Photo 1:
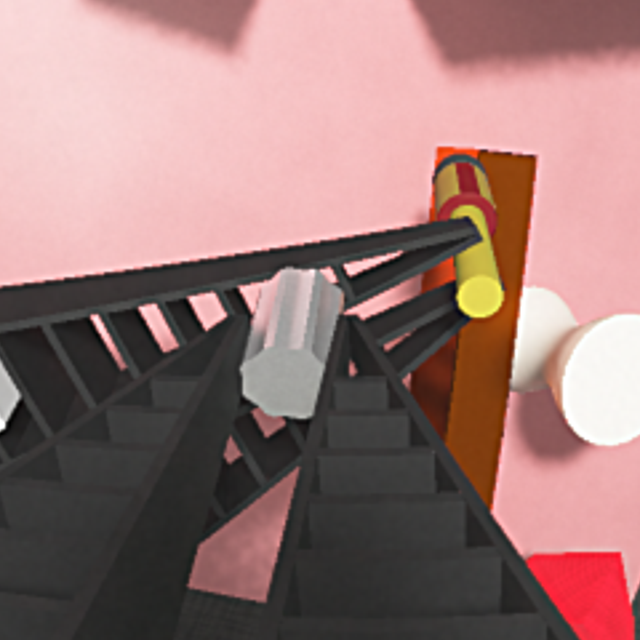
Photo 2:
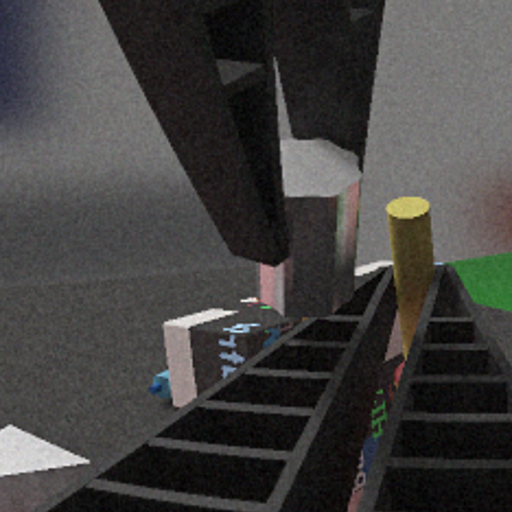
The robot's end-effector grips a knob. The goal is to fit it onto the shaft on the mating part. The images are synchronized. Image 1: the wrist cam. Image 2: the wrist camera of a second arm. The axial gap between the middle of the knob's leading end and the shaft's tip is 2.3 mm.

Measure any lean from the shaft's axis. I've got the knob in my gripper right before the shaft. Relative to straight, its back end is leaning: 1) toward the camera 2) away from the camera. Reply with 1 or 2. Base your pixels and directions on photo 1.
2

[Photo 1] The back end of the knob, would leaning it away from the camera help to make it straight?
No

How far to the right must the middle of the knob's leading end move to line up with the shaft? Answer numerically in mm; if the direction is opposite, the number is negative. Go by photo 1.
33

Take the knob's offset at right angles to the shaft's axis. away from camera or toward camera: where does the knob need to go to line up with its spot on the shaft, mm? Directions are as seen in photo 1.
toward camera, 2 mm

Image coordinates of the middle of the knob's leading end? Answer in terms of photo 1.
(302, 302)

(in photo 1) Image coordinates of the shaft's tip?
(480, 296)

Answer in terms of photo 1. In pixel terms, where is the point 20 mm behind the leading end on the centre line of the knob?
(290, 370)

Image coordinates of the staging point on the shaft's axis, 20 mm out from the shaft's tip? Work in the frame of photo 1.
(488, 343)

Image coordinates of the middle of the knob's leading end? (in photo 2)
(304, 286)

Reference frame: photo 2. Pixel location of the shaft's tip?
(408, 207)

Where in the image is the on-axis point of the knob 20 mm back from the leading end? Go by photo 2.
(306, 186)

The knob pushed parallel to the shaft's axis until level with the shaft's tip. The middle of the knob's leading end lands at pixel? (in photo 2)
(306, 297)

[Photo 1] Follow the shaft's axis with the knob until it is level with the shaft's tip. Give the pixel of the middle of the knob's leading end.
(303, 297)

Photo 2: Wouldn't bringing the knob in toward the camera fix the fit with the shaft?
No
